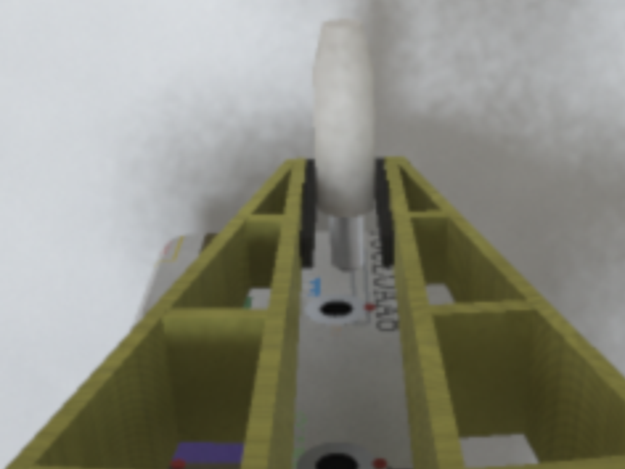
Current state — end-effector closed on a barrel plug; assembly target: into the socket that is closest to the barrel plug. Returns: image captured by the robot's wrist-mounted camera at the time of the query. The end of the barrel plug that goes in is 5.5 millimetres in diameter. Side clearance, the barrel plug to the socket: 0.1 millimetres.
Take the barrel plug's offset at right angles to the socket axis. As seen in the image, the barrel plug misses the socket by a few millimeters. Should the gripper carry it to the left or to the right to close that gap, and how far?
To the left, 2.1 mm
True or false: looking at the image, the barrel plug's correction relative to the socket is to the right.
False
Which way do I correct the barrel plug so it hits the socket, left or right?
left
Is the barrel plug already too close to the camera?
Yes
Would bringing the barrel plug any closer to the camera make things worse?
Yes
